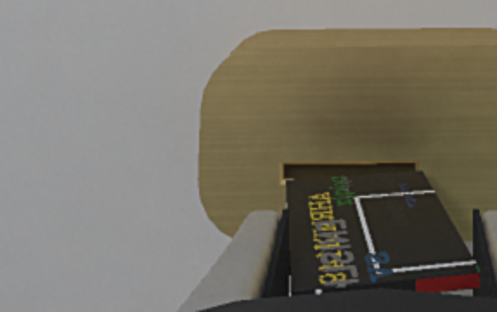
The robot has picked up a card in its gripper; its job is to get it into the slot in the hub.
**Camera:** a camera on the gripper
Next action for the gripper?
Swing the card's rear end 10° left and 3° farther from the camera, pivoting on its leading end. Shift the card 1.2 mm left and 1.3 mm farther from the camera. Then push it straight in.
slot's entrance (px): [349, 172]
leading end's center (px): [355, 181]
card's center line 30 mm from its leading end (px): [385, 280]
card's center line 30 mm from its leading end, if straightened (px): [345, 289]
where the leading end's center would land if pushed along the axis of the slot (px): [356, 165]
